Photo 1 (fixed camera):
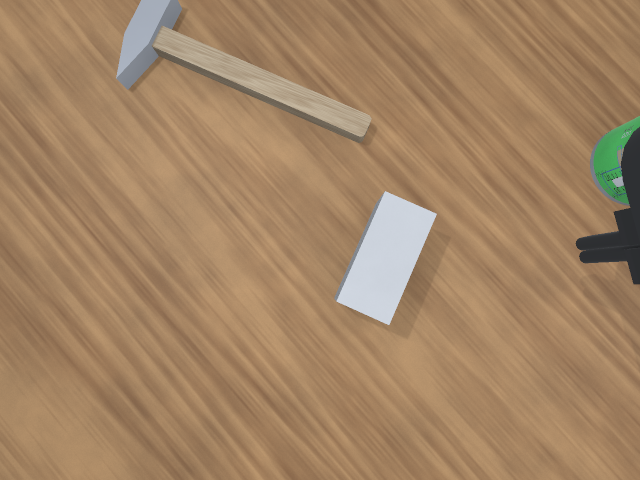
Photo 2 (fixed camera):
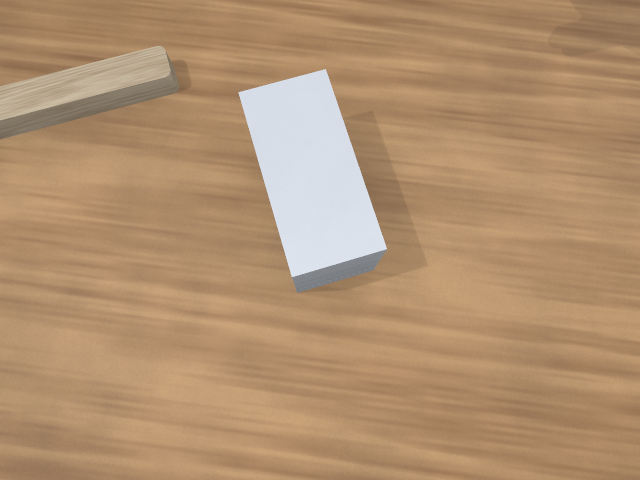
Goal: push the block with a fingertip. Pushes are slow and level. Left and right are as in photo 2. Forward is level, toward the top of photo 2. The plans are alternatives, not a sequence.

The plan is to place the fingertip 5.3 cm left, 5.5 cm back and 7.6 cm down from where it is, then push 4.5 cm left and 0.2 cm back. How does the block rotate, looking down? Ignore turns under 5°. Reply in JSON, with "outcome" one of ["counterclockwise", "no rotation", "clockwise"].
{"outcome": "counterclockwise"}

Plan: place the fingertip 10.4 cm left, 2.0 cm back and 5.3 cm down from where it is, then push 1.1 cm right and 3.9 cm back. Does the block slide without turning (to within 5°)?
Yes.

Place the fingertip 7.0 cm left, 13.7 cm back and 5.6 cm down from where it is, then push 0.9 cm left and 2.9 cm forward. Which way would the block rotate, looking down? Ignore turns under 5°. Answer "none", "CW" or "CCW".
none

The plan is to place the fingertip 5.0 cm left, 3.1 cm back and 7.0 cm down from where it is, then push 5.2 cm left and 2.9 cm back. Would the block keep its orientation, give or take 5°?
No.

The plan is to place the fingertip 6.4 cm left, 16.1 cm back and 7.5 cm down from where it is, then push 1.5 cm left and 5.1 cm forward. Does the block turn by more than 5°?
No

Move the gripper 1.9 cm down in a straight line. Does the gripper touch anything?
No

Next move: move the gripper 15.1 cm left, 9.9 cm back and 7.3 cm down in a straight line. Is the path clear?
No

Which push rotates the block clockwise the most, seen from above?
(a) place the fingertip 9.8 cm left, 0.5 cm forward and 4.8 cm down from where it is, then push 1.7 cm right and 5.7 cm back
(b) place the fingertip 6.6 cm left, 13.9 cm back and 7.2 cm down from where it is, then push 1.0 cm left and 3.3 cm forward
(a)

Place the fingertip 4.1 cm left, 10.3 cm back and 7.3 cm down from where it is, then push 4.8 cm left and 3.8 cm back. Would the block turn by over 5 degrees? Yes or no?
Yes

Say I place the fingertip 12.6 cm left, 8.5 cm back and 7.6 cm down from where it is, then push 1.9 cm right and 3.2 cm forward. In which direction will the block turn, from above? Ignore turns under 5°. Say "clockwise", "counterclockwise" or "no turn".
clockwise
